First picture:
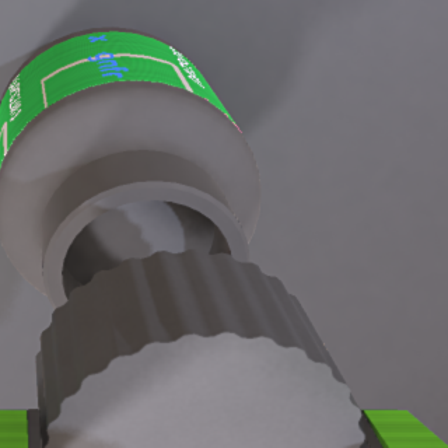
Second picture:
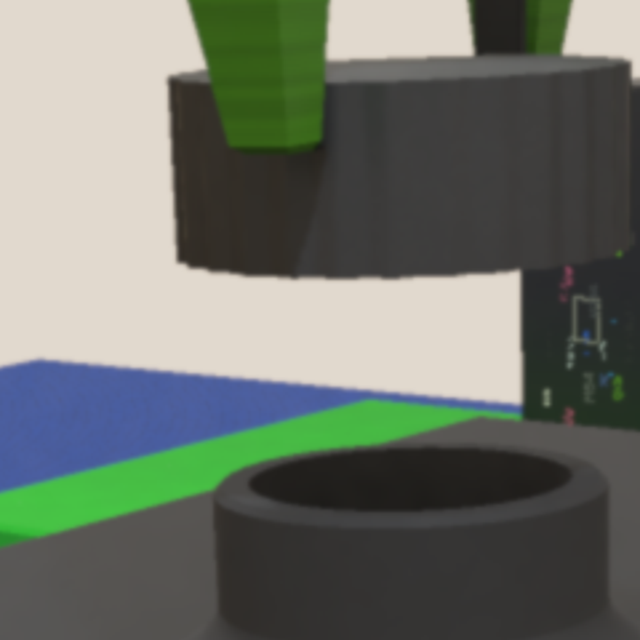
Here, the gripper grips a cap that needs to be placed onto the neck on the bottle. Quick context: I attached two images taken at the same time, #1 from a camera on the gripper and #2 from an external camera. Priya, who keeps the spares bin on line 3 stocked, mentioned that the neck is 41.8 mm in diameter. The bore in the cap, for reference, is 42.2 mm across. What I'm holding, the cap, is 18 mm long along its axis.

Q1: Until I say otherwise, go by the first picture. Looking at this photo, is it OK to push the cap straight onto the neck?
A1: Yes. It's lined up and straight, so guide it straight on.
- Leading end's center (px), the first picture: [172, 363]
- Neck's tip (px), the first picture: [146, 273]
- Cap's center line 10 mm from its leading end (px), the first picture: [187, 411]
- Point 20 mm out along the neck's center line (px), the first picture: [168, 346]
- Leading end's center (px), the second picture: [403, 250]
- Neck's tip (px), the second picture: [410, 477]
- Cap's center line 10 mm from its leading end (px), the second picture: [400, 151]
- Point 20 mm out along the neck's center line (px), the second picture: [405, 287]
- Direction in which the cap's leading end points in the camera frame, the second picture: [0.04, 0.96, 0.28]
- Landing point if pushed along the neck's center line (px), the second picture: [409, 477]
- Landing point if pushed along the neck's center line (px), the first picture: [146, 273]
